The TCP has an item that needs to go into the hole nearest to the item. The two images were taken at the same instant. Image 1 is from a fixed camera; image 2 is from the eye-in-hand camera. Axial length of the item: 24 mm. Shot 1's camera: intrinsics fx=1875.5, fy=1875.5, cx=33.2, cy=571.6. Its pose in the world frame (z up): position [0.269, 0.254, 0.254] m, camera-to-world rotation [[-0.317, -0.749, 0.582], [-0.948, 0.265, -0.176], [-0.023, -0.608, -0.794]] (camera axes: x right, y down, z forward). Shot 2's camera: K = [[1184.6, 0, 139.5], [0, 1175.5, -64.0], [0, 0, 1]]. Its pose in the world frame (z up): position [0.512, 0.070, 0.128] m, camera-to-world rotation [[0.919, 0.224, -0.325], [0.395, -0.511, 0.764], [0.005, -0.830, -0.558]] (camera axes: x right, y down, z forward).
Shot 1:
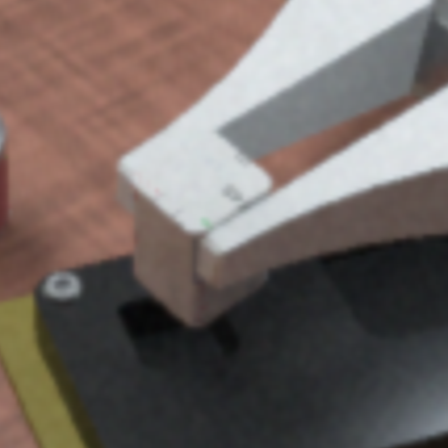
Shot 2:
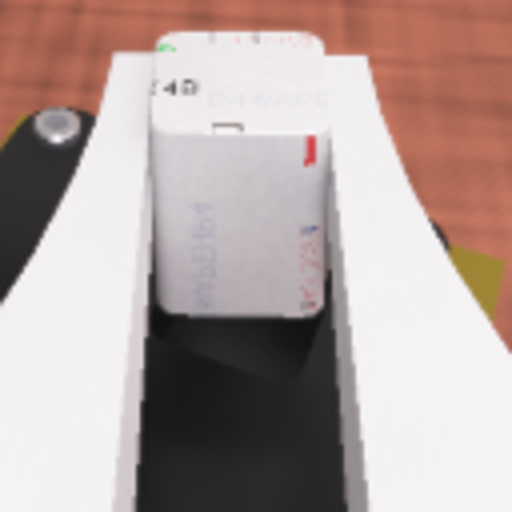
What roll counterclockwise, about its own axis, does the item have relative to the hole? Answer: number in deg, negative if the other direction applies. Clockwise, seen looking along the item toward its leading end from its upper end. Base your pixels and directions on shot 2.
19
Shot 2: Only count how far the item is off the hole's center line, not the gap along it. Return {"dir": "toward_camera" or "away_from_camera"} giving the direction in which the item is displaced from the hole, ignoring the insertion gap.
{"dir": "toward_camera"}
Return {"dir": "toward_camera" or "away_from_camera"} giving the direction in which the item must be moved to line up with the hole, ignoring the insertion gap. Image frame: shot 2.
{"dir": "away_from_camera"}
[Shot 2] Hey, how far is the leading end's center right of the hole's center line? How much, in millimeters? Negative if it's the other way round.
-0.8
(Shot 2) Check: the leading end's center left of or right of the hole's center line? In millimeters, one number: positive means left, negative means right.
0.8
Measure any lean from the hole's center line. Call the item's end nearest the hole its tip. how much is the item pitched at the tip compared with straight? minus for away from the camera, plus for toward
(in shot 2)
+5°
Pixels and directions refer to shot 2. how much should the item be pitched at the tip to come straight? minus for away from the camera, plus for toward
-5°
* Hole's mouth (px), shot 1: [178, 327]
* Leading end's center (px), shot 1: [199, 276]
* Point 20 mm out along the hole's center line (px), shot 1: [183, 243]
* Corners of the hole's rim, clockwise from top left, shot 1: [112, 305], [207, 281], [246, 349], [148, 375]
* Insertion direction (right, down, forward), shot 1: [0.02, 0.61, 0.79]
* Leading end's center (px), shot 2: [239, 257]
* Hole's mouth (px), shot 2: [243, 299]
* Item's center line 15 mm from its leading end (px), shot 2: [239, 149]
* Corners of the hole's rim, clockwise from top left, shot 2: [198, 221], [340, 267], [295, 389], [140, 333]
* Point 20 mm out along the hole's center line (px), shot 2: [253, 178]
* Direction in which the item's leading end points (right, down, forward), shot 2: [0.04, 0.88, 0.47]
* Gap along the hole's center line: 11.1 mm
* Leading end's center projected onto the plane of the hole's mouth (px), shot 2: [234, 322]
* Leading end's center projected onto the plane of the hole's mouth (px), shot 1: [196, 322]
